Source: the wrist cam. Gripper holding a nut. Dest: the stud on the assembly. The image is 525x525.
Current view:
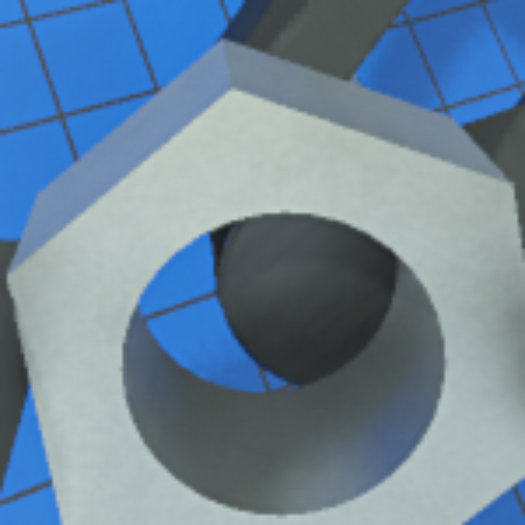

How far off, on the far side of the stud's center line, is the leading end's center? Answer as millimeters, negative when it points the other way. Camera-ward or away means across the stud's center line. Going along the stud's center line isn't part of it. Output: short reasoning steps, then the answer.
Leading end at (265, 268), stud at (337, 283)
Gap along the axis ≈ 3.5 mm
Pushed straight on, it lands at (262, 255)
Its miss has a component of 47.8 px nearer to the camera
Scale that way ≈ 9.85 px/mm
Offset = 47.8 / 9.85 = 4.9 mm
Answer: -4.9
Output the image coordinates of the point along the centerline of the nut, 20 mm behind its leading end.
(283, 365)
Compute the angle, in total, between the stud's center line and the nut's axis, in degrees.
1°
